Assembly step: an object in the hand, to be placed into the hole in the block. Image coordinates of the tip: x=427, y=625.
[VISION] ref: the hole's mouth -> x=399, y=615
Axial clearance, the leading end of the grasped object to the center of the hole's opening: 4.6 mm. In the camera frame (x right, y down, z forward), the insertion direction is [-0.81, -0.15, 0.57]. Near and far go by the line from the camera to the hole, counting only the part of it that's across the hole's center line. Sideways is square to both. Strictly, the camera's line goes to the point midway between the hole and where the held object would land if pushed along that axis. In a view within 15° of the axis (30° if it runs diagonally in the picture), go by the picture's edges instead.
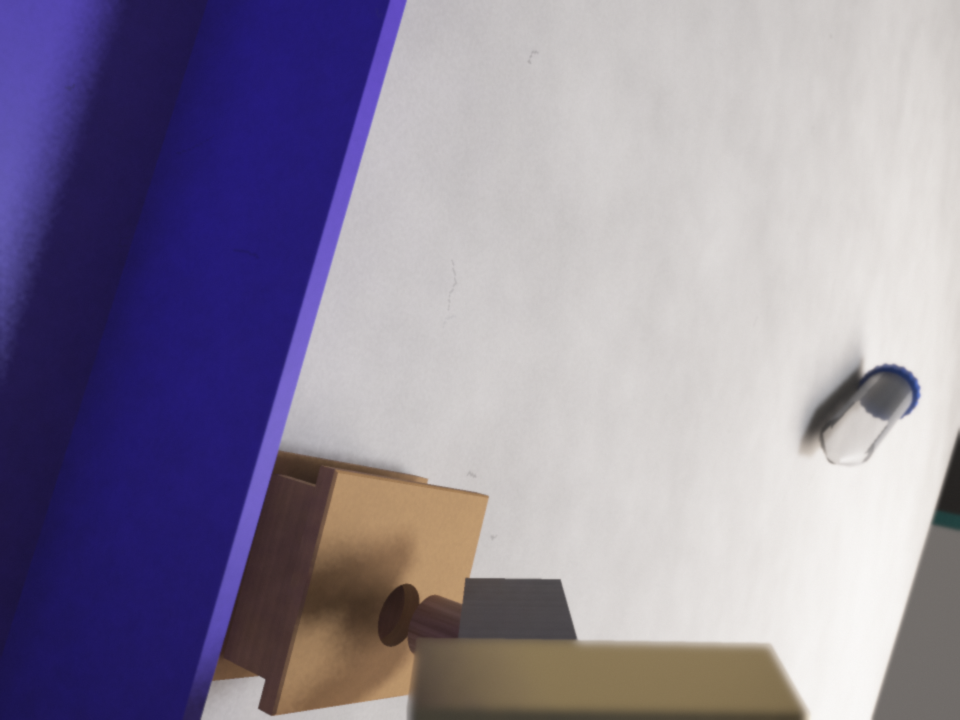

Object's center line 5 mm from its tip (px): x=451, y=634
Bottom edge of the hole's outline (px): x=387, y=646
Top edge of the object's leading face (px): x=438, y=595
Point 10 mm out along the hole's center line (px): x=446, y=633
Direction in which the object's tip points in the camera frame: [-0.81, -0.14, 0.57]
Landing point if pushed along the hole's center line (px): x=406, y=616
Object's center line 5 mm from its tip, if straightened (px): x=451, y=634
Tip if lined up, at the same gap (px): x=420, y=623
